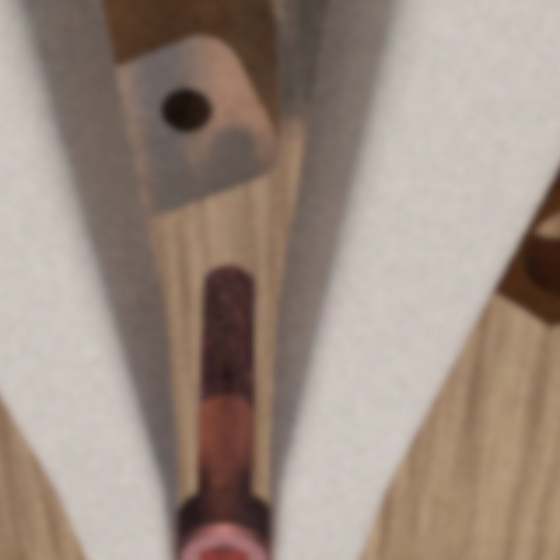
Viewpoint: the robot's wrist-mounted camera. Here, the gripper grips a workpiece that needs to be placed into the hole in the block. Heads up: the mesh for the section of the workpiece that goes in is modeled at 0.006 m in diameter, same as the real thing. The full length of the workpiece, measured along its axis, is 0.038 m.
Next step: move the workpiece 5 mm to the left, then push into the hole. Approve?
Yes. It's already straight, so go ahead.
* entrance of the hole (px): (186, 110)
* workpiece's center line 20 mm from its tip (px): (226, 421)
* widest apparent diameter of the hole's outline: 52 px
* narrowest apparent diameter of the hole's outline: 45 px
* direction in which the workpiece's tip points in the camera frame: [0.01, -0.83, 0.55]
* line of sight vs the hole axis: 35.5 deg
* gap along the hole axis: 31 mm
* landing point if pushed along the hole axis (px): (228, 111)
